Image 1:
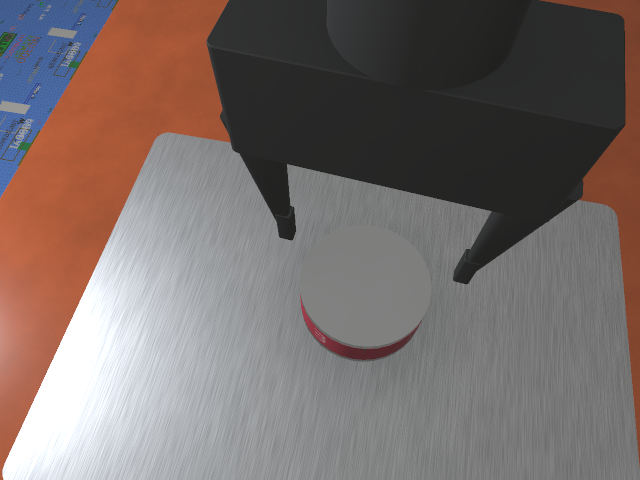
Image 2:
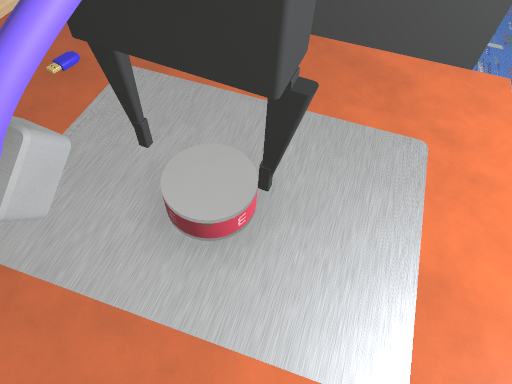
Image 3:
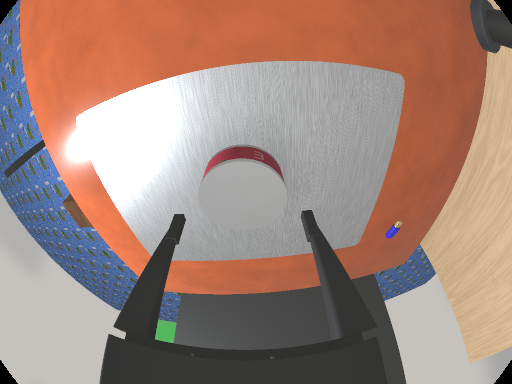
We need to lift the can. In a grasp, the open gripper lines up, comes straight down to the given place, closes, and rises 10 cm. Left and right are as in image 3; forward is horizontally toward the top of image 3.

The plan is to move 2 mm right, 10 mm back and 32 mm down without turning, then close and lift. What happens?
It's held firmly, and lifts cleanly.

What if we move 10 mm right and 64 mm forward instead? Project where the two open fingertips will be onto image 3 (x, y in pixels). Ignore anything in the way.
(178, 146) and (328, 142)

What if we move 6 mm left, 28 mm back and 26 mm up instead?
(181, 259) and (294, 258)

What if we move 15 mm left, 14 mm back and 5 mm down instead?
(175, 223) and (281, 221)

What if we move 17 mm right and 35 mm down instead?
(210, 191) and (310, 188)

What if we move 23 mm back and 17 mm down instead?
(194, 221) and (293, 218)

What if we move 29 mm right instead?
(217, 217) and (332, 212)

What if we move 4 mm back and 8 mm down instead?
(188, 213) and (298, 210)

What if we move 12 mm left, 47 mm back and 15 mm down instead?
(189, 237) and (280, 235)
